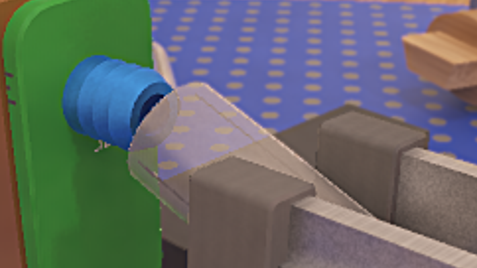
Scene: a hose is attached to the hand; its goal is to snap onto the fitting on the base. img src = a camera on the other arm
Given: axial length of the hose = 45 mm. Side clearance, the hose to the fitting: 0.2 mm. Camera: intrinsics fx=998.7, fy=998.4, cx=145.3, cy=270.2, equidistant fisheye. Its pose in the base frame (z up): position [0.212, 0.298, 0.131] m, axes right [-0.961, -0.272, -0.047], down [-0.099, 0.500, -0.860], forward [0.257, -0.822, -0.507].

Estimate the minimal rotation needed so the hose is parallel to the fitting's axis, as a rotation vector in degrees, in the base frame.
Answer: [10, 18, 0]
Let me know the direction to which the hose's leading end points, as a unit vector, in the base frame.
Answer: [0.81, -0.47, 0.36]
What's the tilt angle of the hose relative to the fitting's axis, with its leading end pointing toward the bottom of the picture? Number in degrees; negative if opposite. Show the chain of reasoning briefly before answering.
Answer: Leading end at (170, 131)
10 mm back along its center line: (214, 167)
If it were straight, that would be at (217, 147)
The difference has a component of 20.1 px toward the bottom of the picture
At about 6.5 px/mm, that's 20.1 / 6.5 = 3.1 mm
Its back end leans asin(3.1 / 10) = 18° that way, so its leading end points toward the top of the picture
Final answer: -18
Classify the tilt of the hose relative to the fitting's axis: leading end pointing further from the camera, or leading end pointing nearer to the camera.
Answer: Nearer
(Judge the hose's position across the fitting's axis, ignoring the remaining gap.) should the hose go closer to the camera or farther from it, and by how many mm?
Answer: closer to the camera, 0.8 mm
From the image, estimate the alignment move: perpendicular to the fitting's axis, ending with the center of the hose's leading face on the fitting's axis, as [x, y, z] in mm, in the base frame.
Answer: [-0.1, -0.1, 1.8]
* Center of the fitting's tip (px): (154, 114)
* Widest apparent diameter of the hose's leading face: 118 px
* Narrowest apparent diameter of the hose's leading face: 56 px
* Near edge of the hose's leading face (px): (138, 124)
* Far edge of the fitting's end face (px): (175, 122)
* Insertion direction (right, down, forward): [-0.70, -0.33, 0.63]
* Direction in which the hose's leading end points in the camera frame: [-0.67, -0.62, 0.41]
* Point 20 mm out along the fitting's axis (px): (250, 146)
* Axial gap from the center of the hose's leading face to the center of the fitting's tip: 3.6 mm
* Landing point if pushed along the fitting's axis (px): (154, 125)
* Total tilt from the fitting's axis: 21°
